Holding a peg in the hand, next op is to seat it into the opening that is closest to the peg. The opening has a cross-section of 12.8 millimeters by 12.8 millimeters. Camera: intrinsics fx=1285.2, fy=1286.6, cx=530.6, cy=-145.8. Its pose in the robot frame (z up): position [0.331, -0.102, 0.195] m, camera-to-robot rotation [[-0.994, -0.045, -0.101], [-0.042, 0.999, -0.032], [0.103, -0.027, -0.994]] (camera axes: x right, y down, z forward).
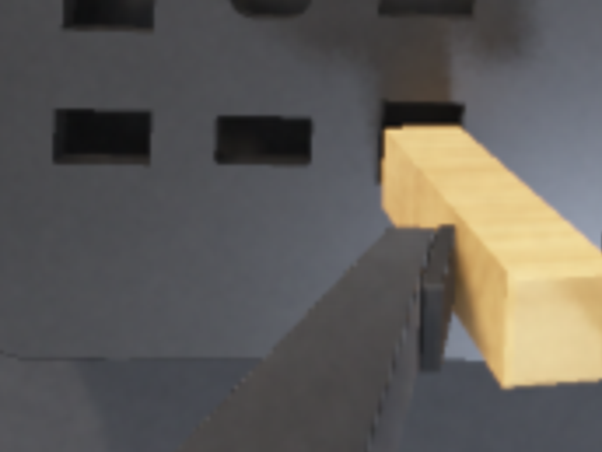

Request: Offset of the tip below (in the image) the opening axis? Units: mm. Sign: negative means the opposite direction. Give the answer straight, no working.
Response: 2.4
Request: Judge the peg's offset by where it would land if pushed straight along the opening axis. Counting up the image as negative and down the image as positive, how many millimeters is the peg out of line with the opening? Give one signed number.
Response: +2.4 mm
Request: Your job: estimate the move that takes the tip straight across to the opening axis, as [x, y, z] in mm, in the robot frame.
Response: [-0.1, -2.4, 0.0]
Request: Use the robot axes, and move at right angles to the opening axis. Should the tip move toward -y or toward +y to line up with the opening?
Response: -y
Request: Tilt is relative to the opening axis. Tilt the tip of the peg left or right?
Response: Right
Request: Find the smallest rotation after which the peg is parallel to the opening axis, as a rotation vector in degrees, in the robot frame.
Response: [1, 11, 0]
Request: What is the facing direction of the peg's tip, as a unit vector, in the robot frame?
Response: [0.18, -0.02, -0.98]
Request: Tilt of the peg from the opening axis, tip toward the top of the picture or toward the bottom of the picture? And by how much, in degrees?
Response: up, 1°
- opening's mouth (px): (421,144)
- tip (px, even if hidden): (420,164)
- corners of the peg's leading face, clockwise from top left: (388,132), (453,131), (450,196), (386,198)
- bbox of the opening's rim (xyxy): [379, 103, 462, 184]
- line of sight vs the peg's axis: 18°
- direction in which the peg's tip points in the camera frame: [-0.28, 0.00, 0.96]
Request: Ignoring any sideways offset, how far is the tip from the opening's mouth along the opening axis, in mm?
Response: Can't tell exactly when looking along the axis: about 0 to 18 mm. A side view would settle it.
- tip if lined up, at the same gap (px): (421,149)
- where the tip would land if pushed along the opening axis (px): (419,159)
